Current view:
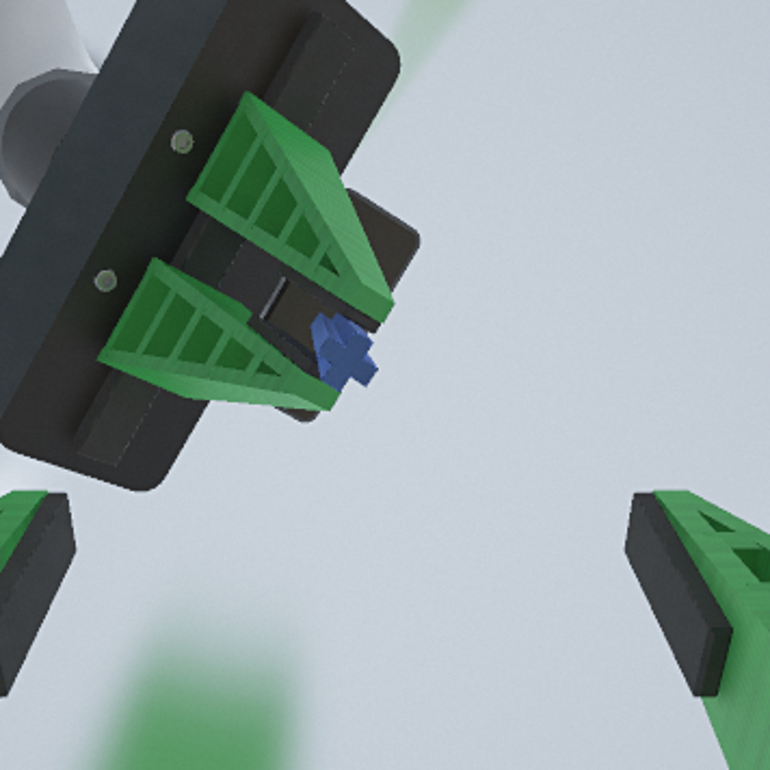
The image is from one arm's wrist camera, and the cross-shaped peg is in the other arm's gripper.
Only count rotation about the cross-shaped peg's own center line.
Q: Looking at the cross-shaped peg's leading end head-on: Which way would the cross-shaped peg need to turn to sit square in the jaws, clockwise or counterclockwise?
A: Counterclockwise
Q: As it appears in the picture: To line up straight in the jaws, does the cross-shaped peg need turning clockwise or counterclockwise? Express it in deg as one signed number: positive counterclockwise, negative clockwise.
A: +3
